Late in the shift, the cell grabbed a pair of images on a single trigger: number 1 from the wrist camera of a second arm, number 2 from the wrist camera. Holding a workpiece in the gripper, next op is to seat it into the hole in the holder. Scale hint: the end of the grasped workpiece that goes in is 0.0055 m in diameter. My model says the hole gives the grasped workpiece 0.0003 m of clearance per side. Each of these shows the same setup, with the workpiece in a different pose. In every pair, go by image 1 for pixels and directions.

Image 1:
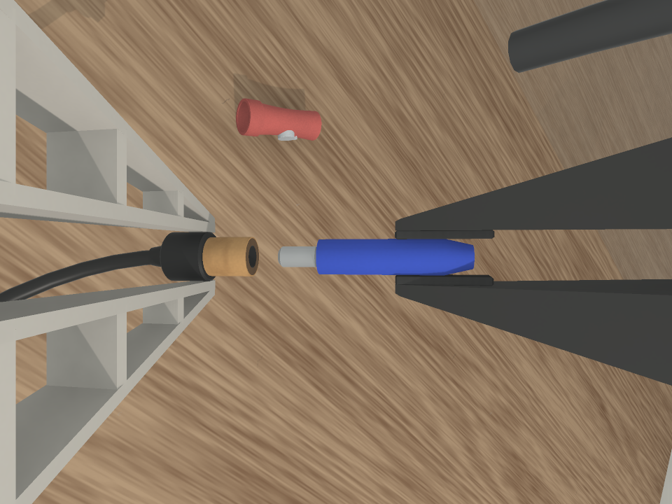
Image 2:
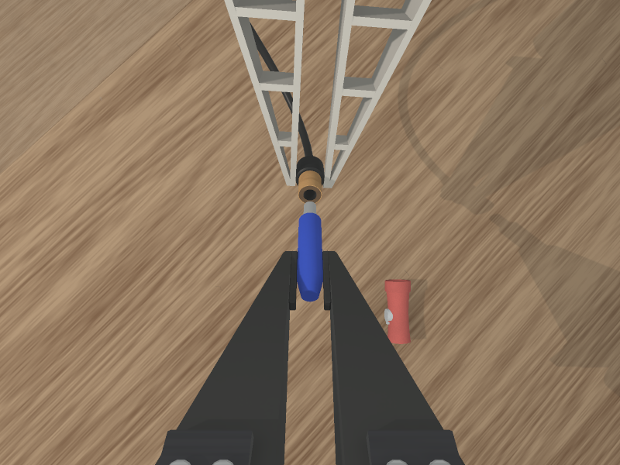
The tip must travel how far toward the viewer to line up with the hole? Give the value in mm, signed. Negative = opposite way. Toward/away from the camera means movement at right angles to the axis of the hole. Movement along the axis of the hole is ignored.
0
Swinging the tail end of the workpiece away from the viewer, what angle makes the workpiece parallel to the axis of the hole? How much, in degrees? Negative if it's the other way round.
0.0

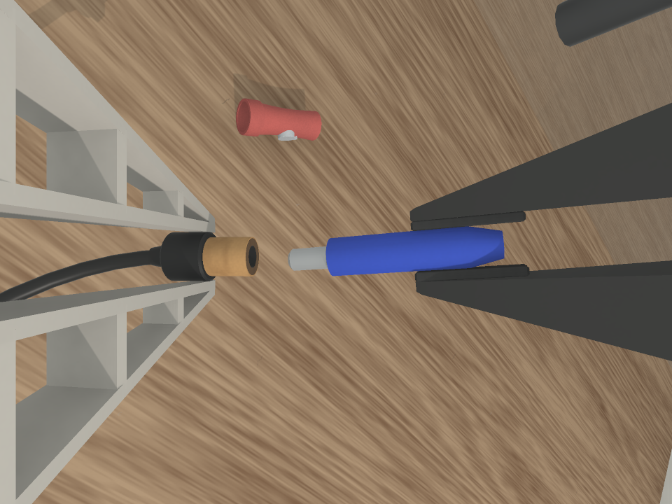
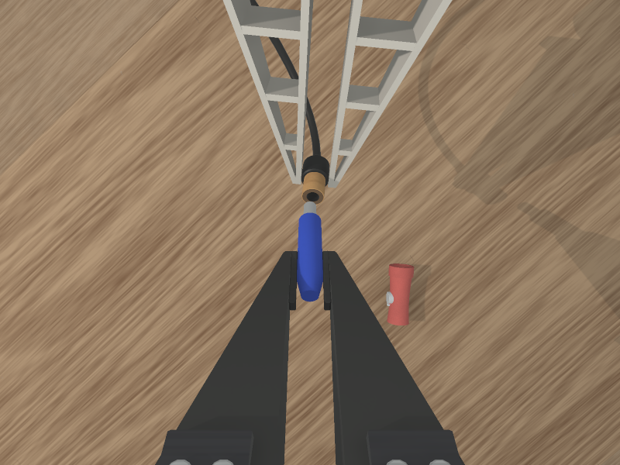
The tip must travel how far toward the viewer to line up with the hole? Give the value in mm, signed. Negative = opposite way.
-7
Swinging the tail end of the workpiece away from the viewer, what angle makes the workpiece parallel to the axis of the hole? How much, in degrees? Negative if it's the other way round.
7.8
